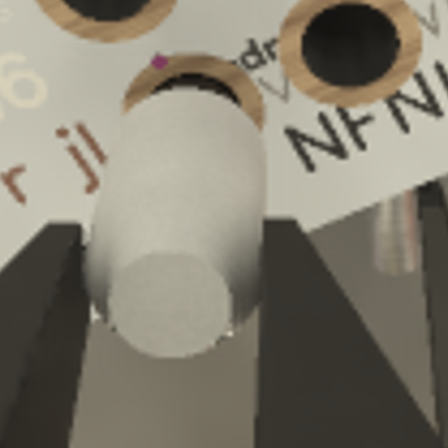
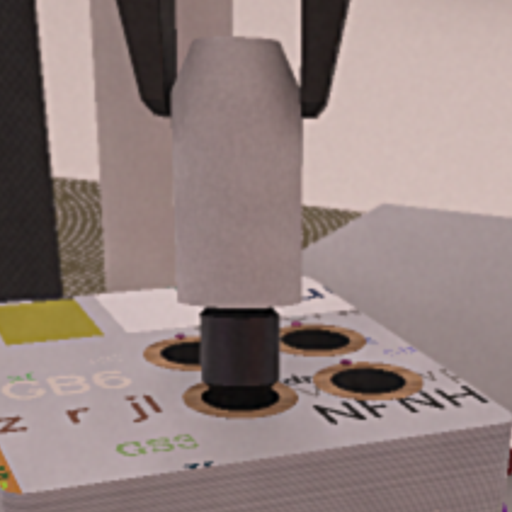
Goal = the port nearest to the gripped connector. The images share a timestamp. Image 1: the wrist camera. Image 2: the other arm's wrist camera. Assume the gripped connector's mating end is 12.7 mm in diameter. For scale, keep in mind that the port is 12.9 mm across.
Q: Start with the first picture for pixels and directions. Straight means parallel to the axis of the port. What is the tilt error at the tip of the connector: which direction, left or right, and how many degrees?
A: Right, 1.9°

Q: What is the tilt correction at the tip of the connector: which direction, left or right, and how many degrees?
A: Left, 1.9°

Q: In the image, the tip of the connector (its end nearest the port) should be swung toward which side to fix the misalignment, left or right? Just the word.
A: left

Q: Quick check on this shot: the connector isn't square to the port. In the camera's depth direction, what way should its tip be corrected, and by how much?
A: Toward the camera, 10.2°

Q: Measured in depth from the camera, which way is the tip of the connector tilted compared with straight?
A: Away from the camera

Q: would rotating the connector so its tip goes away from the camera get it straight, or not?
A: no
